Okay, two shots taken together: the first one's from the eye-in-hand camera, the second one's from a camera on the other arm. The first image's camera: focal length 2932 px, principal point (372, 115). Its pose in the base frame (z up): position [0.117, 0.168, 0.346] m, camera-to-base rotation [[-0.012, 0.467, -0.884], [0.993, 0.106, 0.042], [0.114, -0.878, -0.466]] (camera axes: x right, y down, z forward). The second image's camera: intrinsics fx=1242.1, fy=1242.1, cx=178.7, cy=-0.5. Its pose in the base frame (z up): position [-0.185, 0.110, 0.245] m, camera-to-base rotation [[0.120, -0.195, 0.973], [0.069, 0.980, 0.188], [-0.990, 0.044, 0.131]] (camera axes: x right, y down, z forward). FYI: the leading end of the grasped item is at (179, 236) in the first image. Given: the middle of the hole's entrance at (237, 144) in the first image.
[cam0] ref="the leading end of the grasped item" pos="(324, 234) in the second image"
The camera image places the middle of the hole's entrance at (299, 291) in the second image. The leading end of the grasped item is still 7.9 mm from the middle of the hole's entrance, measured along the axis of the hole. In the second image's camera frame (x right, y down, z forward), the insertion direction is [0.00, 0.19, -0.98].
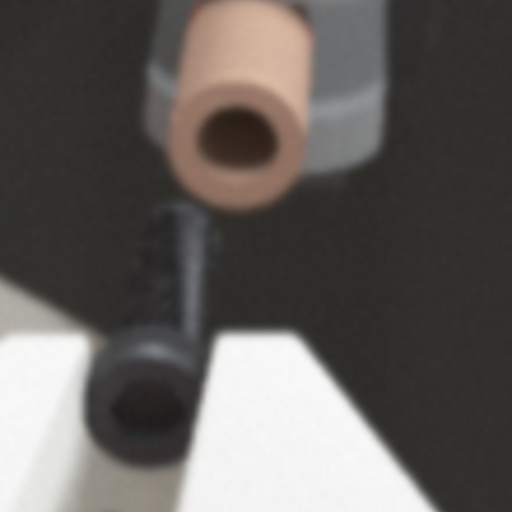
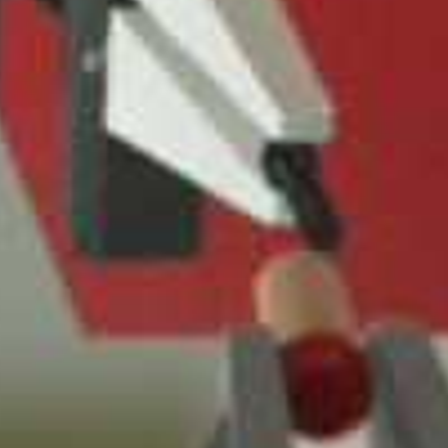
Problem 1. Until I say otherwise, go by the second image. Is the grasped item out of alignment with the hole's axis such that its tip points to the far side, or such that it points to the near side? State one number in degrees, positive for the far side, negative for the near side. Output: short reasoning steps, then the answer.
Tip at (324, 234)
20 mm back along its center line: (297, 177)
If it were straight, that would be at (307, 177)
The difference has a component of 2.6 px to the near side
At about 7.31 px/mm, that's 2.6 / 7.31 = 0.4 mm
Its rear end leans asin(0.4 / 20) = 1° that way, so its tip points to the far side
Answer: 1
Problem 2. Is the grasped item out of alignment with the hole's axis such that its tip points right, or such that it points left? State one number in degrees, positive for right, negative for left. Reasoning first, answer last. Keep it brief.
Tip at (324, 234)
20 mm back along its center line: (297, 177)
If it were straight, that would be at (307, 177)
The difference has a component of 9.2 px left
At about 7.68 px/mm, that's 9.2 / 7.68 = 1.2 mm
Its rear end leans asin(1.2 / 20) = 3° that way, so its tip points right
Answer: 3
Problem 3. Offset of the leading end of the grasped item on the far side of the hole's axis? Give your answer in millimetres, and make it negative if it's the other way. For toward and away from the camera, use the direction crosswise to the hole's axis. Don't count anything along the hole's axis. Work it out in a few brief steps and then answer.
The second image: tip at (324, 234), hole at (299, 291)
The first image: tip at (179, 236), hole at (237, 144)
Let g be the gap along the axis, d the offset away from the second image's camera, and s the offset to the right in the second image
s ≈ 4.3 mm
In the second image it looks 5.6 mm out along the axis: 0.42 g - 0.91 d + 0.03 s = 5.6
In the first image it looks -3.1 mm across the axis (right is positive): 0.98 d - 0.18 s = -3.1
Solving: g = 7.9 mm, d = -2.4 mm
Answer: -2.4
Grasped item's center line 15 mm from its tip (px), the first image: (164, 320)
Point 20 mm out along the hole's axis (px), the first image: (223, 264)
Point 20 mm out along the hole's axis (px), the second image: (284, 224)
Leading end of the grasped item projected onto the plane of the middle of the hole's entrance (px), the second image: (332, 262)
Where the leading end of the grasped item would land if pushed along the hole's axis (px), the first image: (186, 190)
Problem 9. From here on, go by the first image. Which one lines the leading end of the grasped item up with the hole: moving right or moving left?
Right
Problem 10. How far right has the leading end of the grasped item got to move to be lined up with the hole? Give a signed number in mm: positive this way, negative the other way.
3.0
